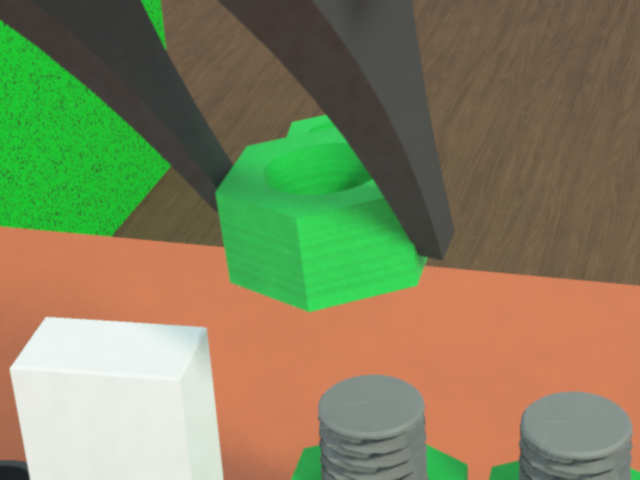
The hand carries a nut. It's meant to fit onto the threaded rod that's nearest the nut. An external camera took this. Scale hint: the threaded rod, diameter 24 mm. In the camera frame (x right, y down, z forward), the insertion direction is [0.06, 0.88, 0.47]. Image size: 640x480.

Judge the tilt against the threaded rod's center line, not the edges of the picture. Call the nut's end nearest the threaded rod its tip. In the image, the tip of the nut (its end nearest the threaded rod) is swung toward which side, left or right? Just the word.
right
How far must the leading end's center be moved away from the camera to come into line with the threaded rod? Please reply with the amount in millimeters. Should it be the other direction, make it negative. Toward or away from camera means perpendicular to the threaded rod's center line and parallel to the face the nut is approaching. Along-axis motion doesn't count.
0.2
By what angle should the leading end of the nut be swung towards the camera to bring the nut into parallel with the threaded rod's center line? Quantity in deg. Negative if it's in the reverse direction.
-2
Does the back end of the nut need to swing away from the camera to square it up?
No
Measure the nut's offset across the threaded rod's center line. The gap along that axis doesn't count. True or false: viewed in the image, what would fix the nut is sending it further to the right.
True
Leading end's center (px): (334, 258)
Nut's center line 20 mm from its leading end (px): (323, 169)
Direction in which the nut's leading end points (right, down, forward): [0.11, 0.89, 0.44]
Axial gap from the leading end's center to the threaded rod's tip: 36.2 mm
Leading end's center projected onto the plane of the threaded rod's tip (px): (343, 404)
